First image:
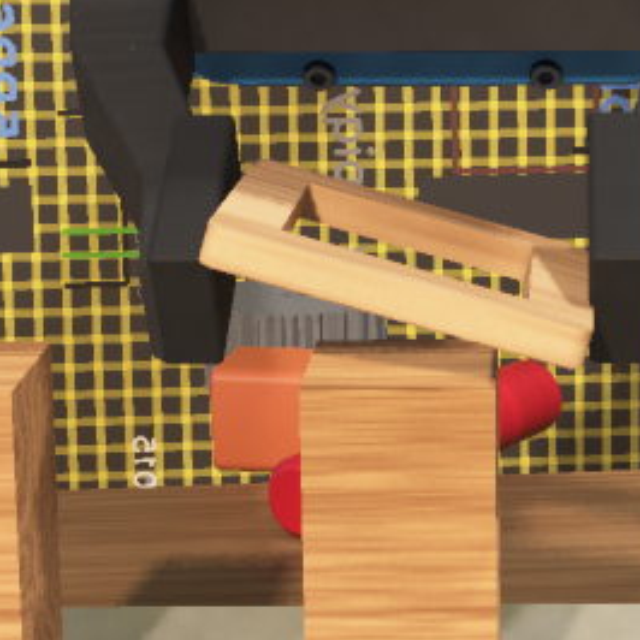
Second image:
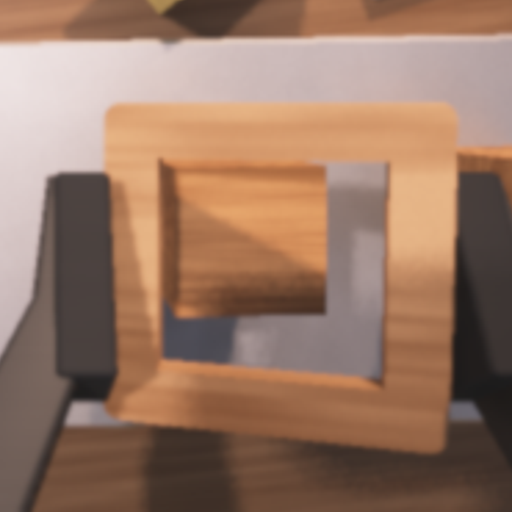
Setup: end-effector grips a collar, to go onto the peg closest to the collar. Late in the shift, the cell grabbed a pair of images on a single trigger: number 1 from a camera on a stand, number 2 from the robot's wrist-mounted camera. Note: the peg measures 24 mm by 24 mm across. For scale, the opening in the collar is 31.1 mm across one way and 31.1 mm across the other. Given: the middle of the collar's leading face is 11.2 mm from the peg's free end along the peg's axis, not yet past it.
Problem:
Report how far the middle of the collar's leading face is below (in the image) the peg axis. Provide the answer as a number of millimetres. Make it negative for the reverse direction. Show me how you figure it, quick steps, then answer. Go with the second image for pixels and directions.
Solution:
Leading end at x=269, y=264, peg at x=251, y=241
Gap along the axis ≈ 11.2 mm
Pushed straight on, it lands at x=250, y=251
Its miss has a component of 9.6 px toward the bottom of the picture
Scale that way ≈ 6.23 px/mm
Offset = 9.6 / 6.23 = 1.5 mm
=> 1.5

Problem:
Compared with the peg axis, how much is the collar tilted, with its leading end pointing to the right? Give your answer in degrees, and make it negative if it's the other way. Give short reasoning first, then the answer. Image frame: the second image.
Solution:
Leading end at x=269, y=264
10 mm back along its center line: x=267, y=278
If it were straight, that would be at x=289, y=278
The difference has a component of 20.9 px to the left
At about 7.44 px/mm, that's 20.9 / 7.44 = 2.8 mm
Its tail end leans asin(2.8 / 10) = 16° that way, so its leading end points to the right
=> 16
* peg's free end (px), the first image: x=402, y=363
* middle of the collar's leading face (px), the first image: x=403, y=275
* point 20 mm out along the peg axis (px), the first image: x=400, y=209
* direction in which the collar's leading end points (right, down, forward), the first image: [-0.28, 0.95, 0.15]
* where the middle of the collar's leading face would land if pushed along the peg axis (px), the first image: x=404, y=360
